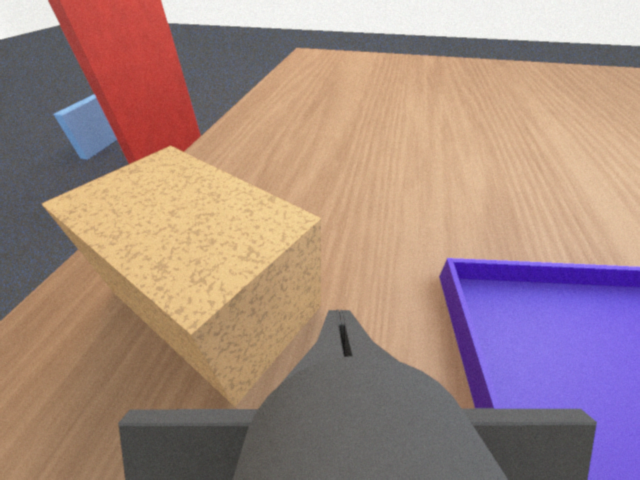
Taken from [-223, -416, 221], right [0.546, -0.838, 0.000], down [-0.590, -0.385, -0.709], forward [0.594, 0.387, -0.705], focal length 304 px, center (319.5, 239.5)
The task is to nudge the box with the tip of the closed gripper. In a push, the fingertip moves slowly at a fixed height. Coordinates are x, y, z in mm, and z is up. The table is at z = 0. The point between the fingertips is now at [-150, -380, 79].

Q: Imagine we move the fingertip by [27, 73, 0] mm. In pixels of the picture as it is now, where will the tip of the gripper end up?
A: [264, 240]

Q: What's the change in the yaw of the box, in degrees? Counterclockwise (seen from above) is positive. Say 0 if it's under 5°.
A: 12
